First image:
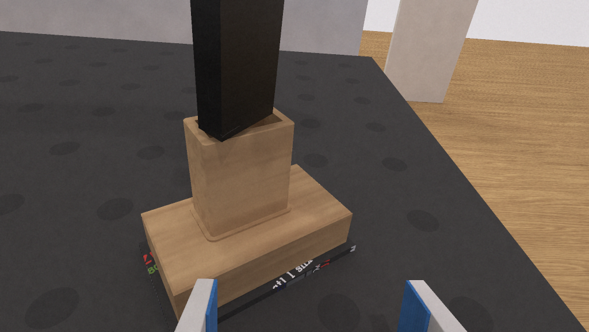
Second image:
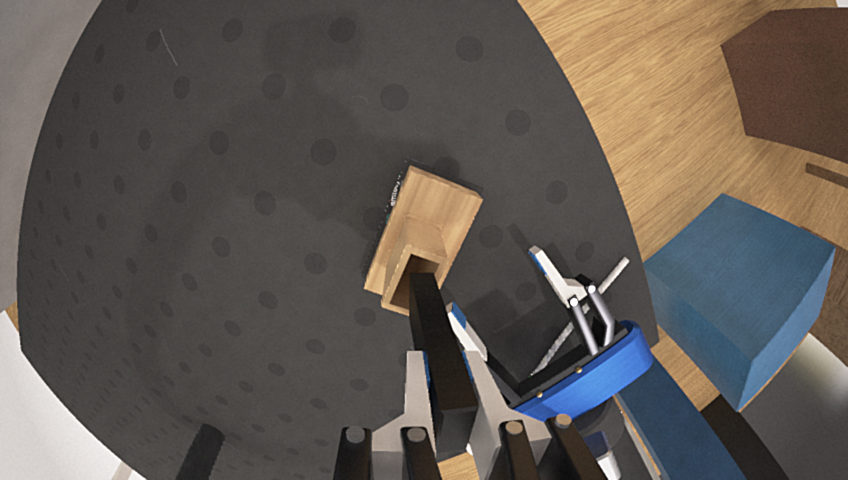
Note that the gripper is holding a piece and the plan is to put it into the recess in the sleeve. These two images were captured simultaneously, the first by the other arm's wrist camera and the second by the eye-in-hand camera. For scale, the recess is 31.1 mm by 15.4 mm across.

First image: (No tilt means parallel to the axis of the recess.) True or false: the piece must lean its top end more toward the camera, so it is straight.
False
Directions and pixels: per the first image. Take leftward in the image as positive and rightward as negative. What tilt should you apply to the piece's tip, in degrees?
-2.3°
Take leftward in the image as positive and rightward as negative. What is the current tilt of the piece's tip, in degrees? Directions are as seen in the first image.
2.3°
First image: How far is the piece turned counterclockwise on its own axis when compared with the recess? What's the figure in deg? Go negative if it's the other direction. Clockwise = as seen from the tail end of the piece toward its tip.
20.3
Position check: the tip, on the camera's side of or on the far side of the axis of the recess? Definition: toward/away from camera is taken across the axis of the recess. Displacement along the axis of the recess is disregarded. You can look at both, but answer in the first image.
Camera's side
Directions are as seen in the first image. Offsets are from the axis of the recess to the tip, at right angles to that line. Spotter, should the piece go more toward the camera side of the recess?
No
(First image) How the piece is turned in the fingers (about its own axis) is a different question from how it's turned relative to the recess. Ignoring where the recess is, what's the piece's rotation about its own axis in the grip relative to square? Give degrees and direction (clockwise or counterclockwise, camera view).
2.0° counterclockwise
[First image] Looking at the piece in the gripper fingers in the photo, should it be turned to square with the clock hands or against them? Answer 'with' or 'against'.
with
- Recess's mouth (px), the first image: [239, 120]
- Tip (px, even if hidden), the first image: [237, 122]
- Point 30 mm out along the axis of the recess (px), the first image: [238, 42]
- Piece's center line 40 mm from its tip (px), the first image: [240, 10]
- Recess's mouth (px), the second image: [413, 284]
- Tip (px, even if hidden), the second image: [420, 294]
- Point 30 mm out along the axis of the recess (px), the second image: [414, 319]
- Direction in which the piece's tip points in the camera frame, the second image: [-0.15, -0.42, 0.90]
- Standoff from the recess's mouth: 2.2 mm
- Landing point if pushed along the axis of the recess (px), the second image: [420, 292]
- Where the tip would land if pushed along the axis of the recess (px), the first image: [237, 127]
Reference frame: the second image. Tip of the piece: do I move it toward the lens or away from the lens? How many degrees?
Away from the lens, 3.4°
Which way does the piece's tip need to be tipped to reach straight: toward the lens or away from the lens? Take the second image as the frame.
Away from the lens, by 3.4°.
